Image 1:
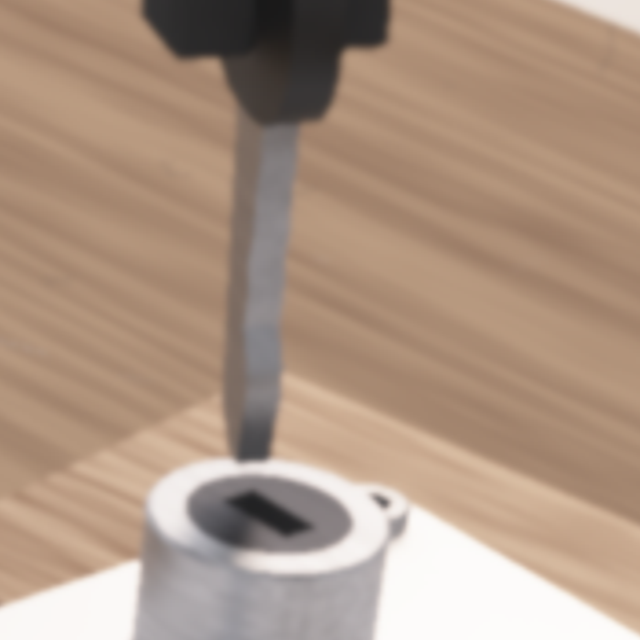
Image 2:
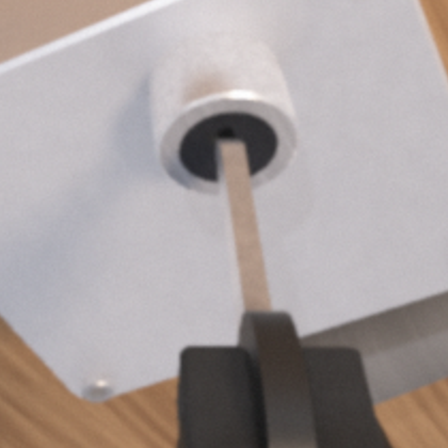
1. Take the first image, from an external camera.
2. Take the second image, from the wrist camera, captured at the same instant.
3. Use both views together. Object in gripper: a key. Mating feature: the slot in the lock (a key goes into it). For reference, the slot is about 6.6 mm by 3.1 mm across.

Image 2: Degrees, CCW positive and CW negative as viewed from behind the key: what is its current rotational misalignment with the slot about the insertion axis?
-26°
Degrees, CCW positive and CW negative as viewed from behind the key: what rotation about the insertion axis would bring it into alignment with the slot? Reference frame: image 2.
26°
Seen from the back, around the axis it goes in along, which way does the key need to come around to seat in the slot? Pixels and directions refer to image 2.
Counterclockwise
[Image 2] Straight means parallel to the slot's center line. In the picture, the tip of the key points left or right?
right
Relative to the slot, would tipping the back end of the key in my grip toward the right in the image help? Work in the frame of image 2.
Yes
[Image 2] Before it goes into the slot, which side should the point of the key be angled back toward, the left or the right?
It should be angled back toward the left.
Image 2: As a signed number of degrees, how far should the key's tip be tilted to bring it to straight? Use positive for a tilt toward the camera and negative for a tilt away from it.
+3°
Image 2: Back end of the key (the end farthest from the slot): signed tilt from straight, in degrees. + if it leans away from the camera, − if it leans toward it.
-3°
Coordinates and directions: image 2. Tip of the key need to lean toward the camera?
Yes
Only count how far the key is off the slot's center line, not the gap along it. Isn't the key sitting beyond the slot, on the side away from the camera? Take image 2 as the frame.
No
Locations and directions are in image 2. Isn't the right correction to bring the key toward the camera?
No
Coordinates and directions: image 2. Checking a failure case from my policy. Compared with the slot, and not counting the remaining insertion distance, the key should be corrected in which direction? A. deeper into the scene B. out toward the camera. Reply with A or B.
A
